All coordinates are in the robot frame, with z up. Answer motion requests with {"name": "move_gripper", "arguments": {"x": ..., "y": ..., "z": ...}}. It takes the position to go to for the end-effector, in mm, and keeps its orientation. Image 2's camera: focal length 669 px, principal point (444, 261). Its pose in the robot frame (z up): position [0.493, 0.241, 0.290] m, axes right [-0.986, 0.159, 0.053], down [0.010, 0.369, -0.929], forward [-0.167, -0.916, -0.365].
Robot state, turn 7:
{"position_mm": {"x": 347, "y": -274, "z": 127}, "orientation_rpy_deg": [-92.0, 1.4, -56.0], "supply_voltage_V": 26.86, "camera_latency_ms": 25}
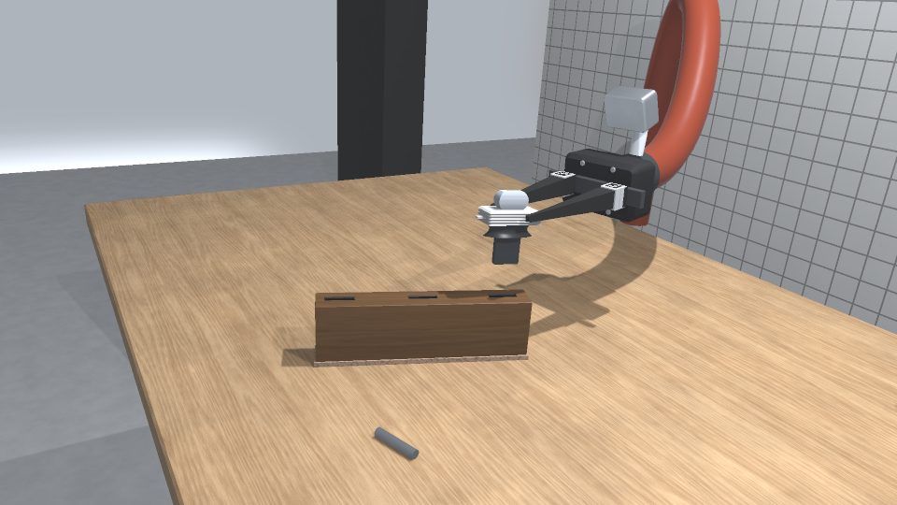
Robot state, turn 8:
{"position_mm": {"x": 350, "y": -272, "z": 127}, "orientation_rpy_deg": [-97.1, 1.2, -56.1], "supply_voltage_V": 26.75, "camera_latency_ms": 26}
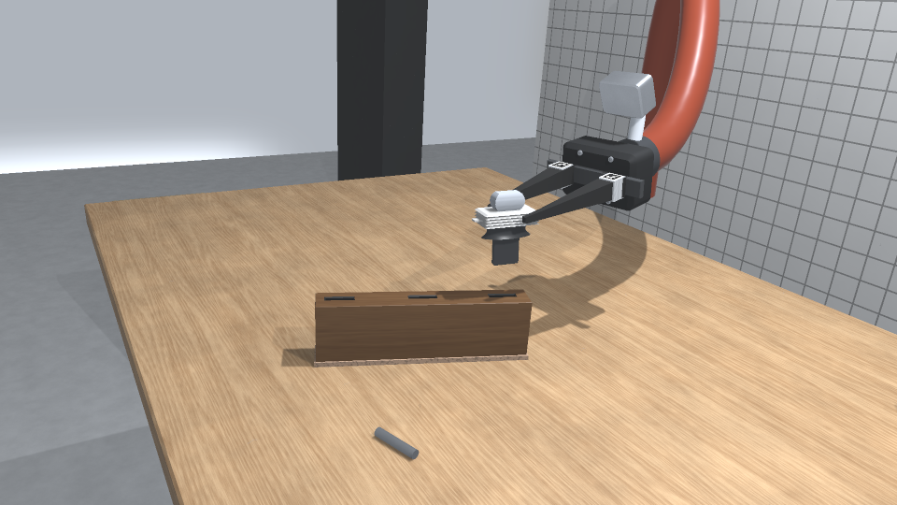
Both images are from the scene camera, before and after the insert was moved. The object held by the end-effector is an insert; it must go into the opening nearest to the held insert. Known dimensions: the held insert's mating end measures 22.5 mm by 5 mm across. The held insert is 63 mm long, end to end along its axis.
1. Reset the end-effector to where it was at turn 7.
{"name": "move_gripper", "arguments": {"x": 347, "y": -274, "z": 127}}
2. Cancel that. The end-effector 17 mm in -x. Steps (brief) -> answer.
Now at {"x": 350, "y": -272, "z": 127}
Move by {"x": -17, "y": 0, "z": 0}
x: 350 - 17 = 333
y: -272 + 0 = -272
z: 127 + 0 = 127
=> {"name": "move_gripper", "arguments": {"x": 333, "y": -272, "z": 127}}
